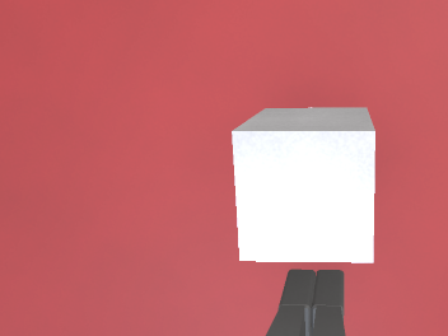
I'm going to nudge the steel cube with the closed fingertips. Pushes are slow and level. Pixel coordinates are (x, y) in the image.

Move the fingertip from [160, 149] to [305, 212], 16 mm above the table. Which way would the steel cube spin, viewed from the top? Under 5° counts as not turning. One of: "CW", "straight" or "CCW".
CCW
